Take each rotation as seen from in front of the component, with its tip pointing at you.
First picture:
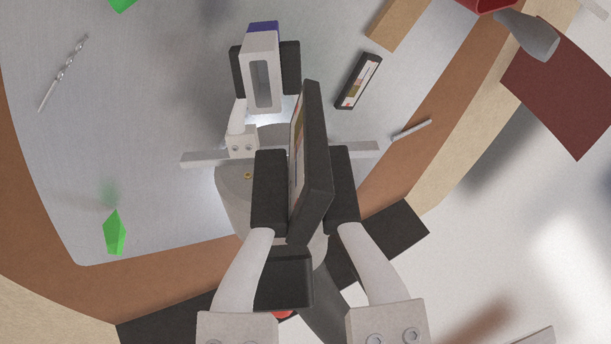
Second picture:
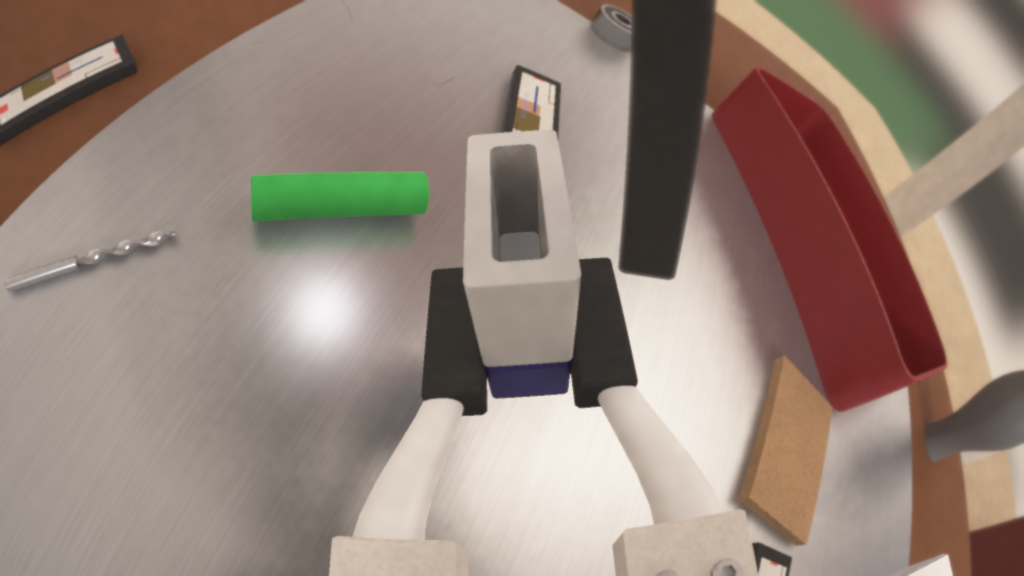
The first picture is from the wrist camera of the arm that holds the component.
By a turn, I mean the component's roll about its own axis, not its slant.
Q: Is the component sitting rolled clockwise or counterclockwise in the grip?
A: counterclockwise
